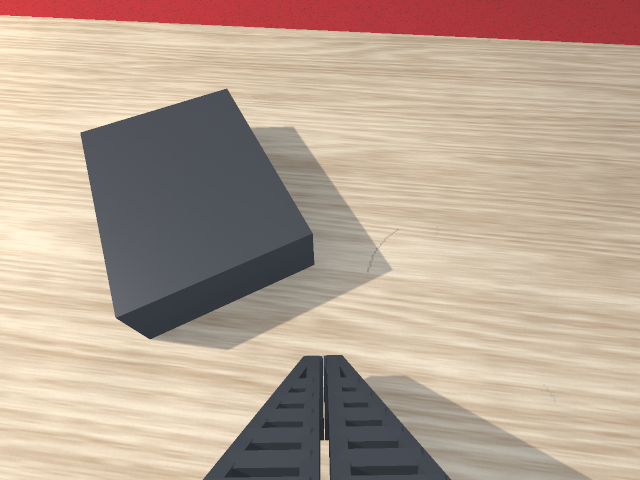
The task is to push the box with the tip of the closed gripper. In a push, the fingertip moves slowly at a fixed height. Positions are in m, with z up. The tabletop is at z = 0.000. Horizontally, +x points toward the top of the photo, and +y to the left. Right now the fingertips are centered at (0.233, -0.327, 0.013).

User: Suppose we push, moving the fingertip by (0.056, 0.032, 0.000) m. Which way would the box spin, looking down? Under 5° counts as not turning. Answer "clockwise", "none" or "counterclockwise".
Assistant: counterclockwise

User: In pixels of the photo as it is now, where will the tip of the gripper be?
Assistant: (239, 211)

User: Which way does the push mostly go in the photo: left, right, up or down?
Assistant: up
